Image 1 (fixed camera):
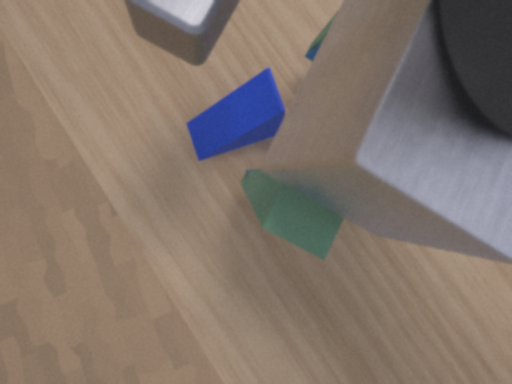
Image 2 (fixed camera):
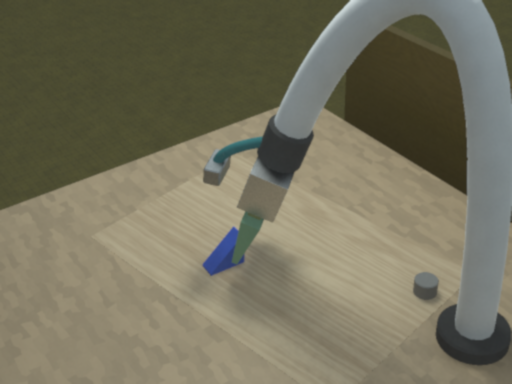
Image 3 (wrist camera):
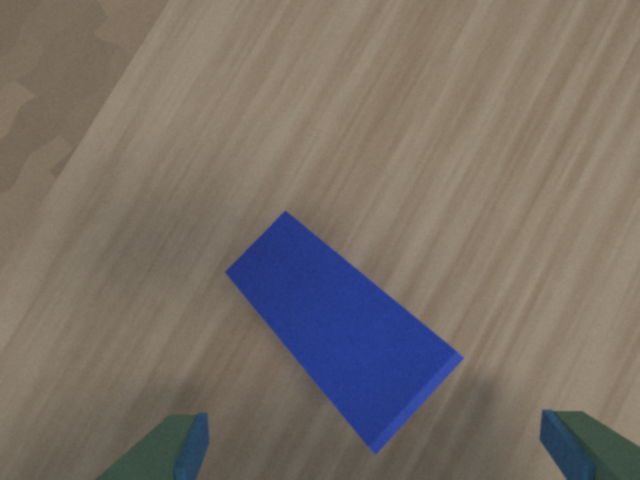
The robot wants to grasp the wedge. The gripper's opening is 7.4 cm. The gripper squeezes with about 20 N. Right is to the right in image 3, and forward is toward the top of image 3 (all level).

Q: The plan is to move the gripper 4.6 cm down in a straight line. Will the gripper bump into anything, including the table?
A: Yes.
